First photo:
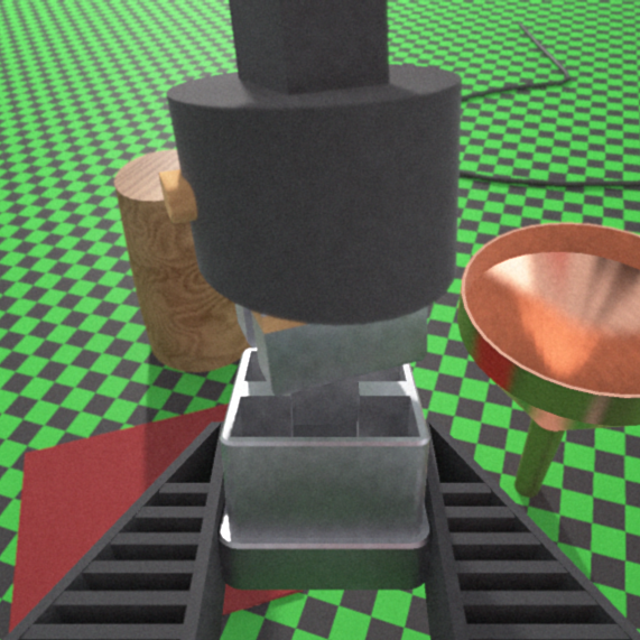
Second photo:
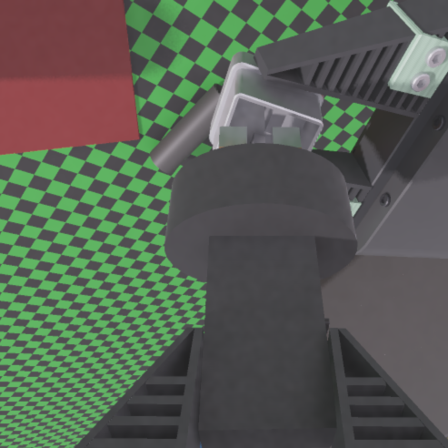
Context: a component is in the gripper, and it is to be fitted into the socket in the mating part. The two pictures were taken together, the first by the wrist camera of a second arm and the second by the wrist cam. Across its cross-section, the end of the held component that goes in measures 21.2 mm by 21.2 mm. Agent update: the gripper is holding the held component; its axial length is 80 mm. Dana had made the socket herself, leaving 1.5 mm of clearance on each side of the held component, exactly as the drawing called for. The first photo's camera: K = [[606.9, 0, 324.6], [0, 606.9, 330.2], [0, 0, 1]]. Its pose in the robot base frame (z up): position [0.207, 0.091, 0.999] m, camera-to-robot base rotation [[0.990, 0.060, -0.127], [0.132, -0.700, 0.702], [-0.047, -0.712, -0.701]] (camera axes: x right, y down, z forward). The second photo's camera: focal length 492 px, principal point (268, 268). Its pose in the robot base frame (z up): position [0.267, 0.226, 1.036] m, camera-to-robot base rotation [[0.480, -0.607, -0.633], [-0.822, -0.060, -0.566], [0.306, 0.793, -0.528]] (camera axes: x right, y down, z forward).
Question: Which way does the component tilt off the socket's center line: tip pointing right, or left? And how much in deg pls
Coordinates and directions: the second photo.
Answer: left, 1 deg
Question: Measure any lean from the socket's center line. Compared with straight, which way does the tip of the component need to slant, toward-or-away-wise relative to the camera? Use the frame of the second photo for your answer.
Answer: Away from the camera
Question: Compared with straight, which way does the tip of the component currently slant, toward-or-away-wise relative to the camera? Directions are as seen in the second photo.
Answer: Toward the camera
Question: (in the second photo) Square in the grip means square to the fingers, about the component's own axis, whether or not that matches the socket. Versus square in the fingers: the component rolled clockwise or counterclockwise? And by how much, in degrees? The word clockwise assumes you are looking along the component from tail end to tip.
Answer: clockwise, 2 deg
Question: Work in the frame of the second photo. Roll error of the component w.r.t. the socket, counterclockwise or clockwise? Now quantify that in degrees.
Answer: counterclockwise, 19 deg
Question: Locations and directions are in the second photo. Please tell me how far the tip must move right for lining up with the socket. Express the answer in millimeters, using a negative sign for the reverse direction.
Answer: 2
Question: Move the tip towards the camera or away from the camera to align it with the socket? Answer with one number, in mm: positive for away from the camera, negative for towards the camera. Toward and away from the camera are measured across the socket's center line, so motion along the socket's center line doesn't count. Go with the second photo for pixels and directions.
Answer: 1
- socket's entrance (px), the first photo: (325, 388)
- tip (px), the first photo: (326, 343)
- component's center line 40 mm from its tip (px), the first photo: (300, 33)
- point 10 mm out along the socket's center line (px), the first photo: (325, 325)
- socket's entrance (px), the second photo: (265, 147)
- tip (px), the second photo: (258, 156)
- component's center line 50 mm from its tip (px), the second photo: (263, 302)
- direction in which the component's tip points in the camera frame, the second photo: [-0.03, -0.78, 0.62]
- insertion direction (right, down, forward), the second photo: [-0.01, -0.73, 0.69]
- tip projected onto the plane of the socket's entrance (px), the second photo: (258, 144)
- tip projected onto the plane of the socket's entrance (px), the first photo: (326, 381)
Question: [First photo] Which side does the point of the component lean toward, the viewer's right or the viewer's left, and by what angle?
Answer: The viewer's right, 4°
